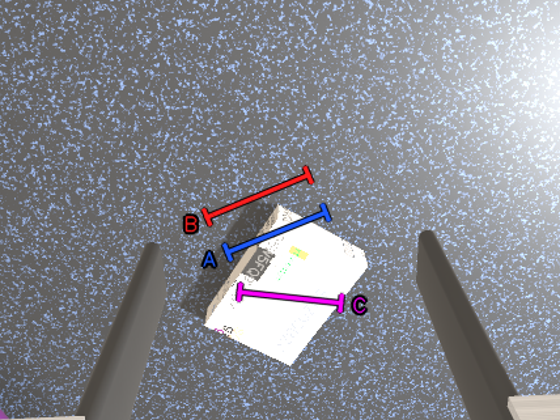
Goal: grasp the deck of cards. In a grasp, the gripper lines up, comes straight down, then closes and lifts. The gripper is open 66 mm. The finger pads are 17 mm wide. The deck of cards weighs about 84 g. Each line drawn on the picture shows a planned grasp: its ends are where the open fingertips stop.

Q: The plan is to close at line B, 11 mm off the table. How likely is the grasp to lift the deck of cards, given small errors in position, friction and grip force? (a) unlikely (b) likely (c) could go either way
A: a
